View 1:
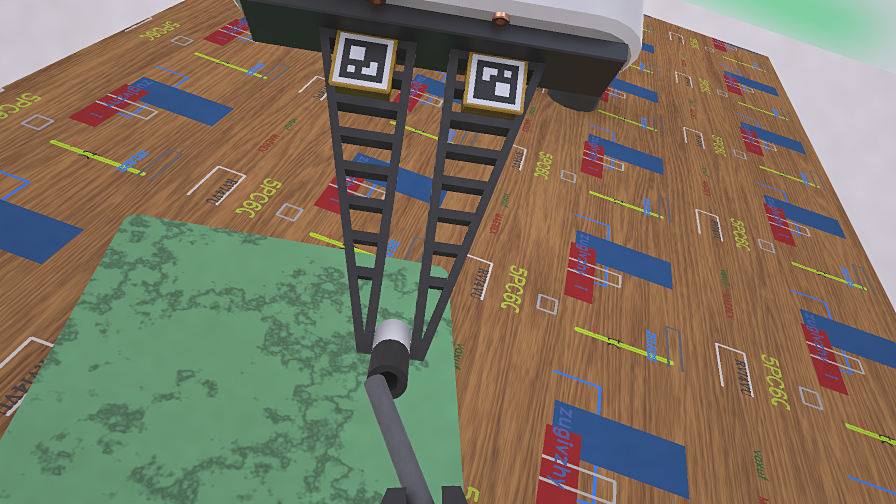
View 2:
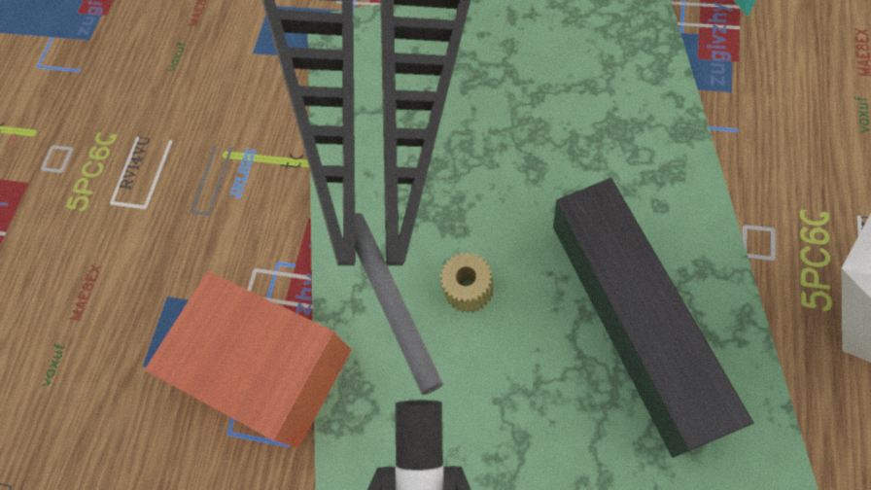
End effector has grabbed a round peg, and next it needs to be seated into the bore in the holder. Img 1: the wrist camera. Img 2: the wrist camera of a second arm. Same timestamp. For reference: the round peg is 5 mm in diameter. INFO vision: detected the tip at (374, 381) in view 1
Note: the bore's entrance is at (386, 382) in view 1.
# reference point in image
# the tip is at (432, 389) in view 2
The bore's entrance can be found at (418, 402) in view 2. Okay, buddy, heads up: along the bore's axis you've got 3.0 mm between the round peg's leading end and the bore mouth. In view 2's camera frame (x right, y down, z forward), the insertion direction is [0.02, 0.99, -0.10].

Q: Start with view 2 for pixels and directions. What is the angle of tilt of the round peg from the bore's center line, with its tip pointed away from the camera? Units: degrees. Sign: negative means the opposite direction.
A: -21

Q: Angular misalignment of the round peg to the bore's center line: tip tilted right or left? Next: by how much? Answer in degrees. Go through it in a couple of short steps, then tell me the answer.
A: Tip at (432, 389)
30 mm back along its center line: (376, 268)
If it were straight, that would be at (430, 243)
The difference has a component of 56.0 px left
At about 4.62 px/mm, that's 56.0 / 4.62 = 12.1 mm
Its tail end leans asin(12.1 / 30) = 24° that way, so its tip points right
So: right, 24°

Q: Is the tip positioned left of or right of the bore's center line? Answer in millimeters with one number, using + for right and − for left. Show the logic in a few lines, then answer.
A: Tip at (432, 389), bore at (418, 402)
Gap along the axis ≈ 3.0 mm
Pushed straight in, it lands at (432, 403)
Its miss has a component of 14.2 px right
Scale that way ≈ 4.86 px/mm
Offset = 14.2 / 4.86 = 2.9 mm
So: +2.9

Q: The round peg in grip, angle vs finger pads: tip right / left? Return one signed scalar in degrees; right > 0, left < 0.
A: +20

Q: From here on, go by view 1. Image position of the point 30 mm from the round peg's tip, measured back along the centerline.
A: (418, 497)

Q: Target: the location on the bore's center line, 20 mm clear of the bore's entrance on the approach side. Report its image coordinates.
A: (380, 434)

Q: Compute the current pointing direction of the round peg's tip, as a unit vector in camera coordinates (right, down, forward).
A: [-0.37, -0.66, 0.66]

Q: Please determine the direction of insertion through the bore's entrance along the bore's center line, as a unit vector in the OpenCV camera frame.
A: [-0.02, -0.36, 0.93]

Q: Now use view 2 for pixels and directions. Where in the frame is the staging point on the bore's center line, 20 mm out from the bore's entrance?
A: (417, 305)

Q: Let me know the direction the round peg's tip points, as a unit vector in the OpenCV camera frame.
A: [0.42, 0.81, -0.41]

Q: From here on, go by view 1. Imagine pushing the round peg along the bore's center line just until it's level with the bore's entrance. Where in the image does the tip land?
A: (375, 375)

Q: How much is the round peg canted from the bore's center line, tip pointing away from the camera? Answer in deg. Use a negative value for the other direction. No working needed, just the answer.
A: -20

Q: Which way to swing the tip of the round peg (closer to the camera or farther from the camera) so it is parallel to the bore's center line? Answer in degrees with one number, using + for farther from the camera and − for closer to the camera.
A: +20
